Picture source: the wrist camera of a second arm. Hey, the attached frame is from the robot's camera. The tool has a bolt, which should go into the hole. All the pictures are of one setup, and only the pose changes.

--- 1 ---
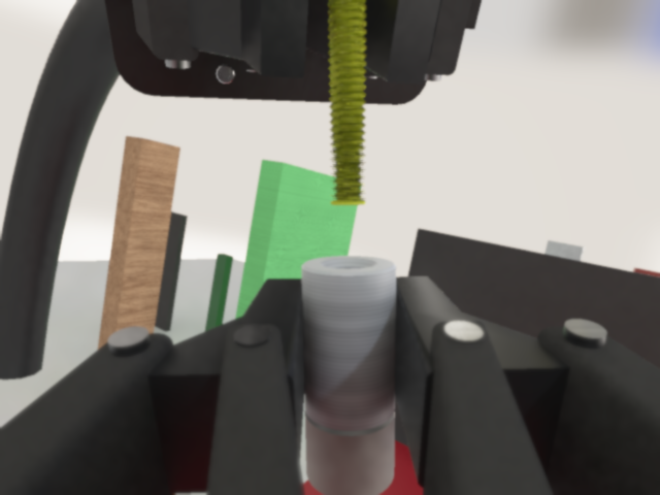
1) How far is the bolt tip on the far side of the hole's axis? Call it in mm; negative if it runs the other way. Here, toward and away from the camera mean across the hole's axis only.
0.0
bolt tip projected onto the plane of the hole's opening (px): x=348, y=263
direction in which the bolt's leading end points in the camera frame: [0.01, 0.99, 0.15]

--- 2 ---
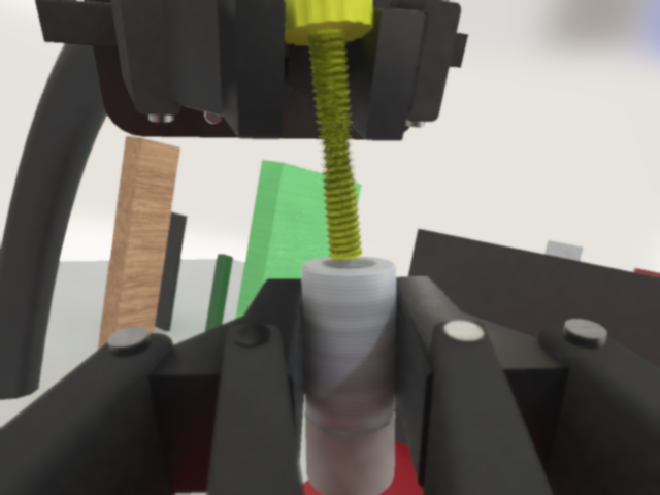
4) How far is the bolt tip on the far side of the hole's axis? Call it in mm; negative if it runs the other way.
1.8
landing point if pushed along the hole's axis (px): x=345, y=261
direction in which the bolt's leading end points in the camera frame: [0.09, 0.97, 0.23]

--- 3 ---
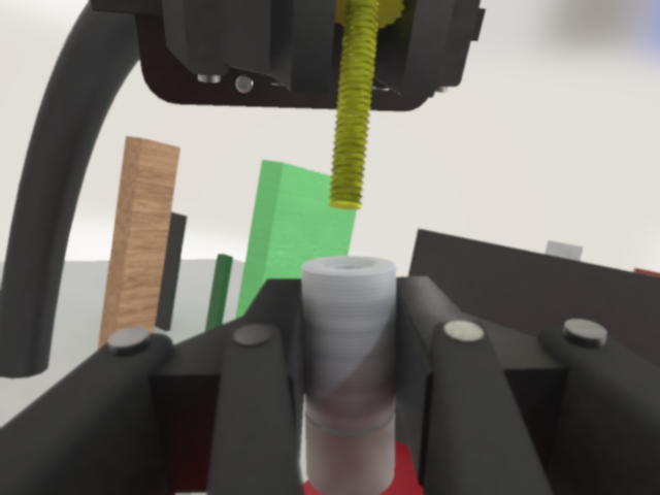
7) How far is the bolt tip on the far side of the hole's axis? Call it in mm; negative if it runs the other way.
2.0
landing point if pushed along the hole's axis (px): x=345, y=261
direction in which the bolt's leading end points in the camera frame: [-0.09, 0.99, -0.05]

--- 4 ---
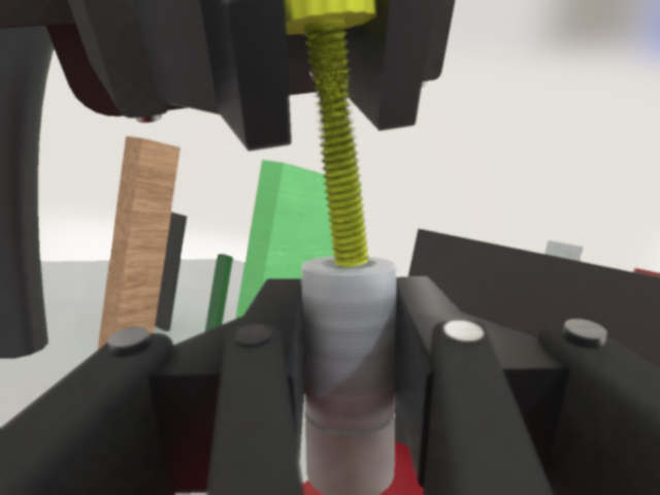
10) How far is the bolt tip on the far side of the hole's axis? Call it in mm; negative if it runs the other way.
-1.6
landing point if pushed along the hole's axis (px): x=351, y=265
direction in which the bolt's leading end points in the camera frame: [0.12, 0.94, 0.32]

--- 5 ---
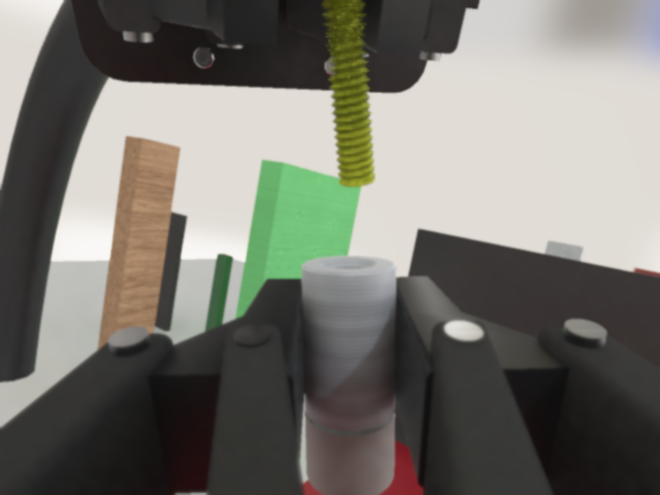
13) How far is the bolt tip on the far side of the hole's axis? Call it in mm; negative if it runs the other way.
-2.0
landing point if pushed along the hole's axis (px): x=357, y=265
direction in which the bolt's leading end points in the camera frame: [0.10, 0.90, 0.43]

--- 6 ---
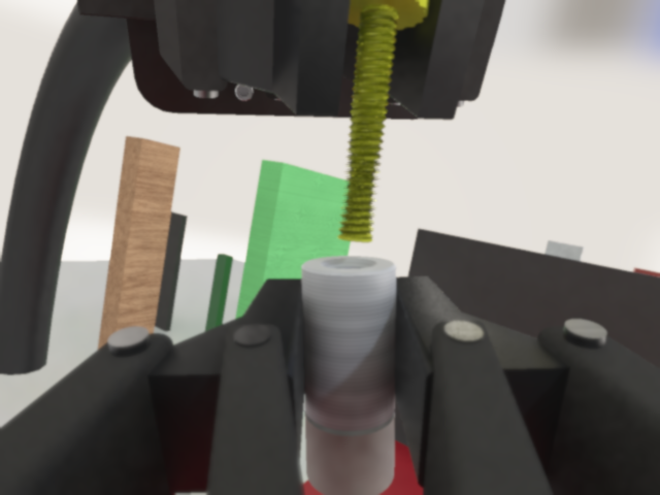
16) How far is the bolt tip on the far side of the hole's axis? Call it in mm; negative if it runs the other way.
-1.0
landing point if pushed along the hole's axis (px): x=355, y=264
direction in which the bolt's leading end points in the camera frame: [-0.10, 0.99, 0.14]

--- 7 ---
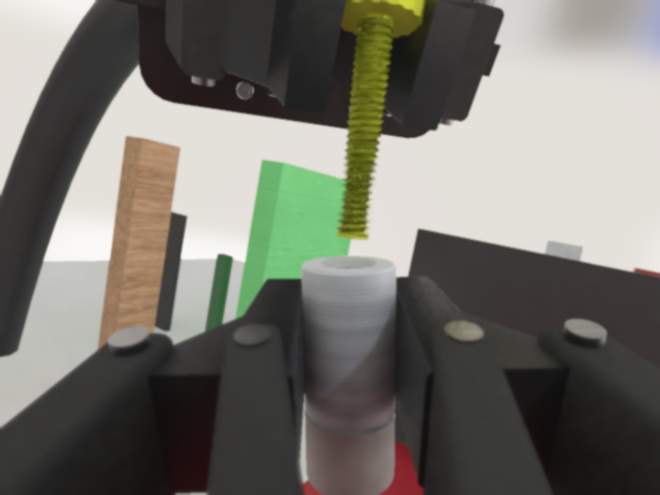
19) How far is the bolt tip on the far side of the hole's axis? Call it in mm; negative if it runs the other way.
1.7
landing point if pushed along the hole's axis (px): x=352, y=261
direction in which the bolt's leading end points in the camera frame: [-0.10, 0.99, 0.12]

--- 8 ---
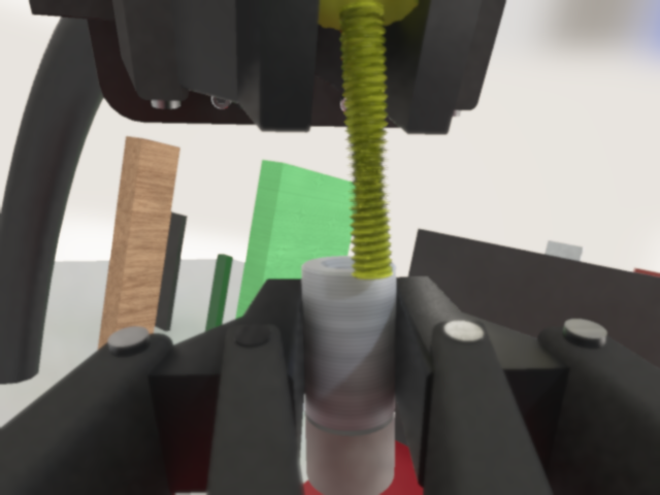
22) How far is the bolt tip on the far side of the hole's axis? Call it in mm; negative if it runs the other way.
-10.7
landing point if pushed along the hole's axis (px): x=372, y=277
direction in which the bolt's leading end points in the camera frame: [0.06, 0.99, 0.16]
